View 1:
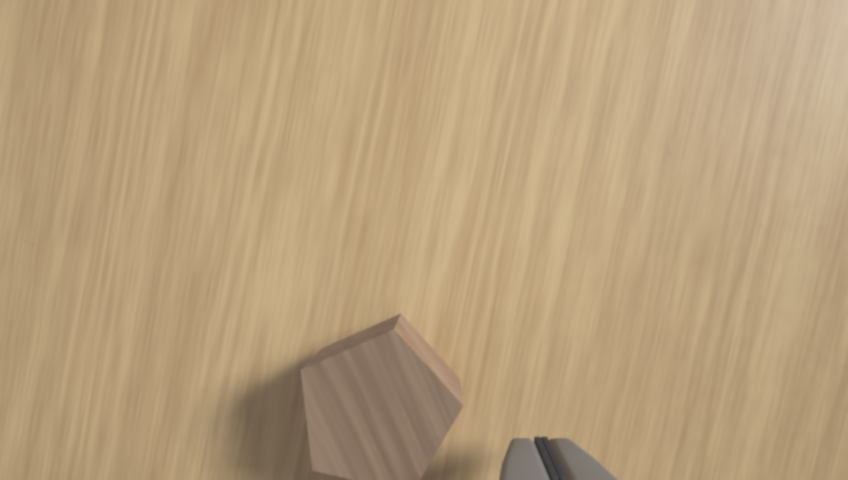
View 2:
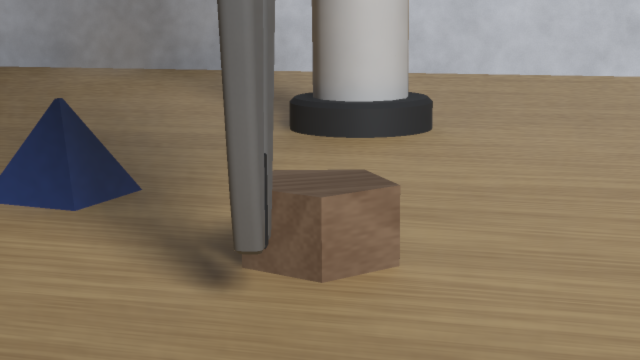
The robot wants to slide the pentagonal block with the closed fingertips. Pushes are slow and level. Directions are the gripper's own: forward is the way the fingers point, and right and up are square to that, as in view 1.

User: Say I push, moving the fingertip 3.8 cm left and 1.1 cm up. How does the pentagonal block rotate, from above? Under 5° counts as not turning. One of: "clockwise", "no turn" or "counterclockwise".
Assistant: no turn

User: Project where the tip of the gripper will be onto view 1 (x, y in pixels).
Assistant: (417, 413)

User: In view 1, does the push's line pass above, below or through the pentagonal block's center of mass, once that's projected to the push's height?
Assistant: Through it

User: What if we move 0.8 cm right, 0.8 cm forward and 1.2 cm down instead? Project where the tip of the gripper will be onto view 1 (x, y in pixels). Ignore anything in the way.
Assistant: (561, 472)
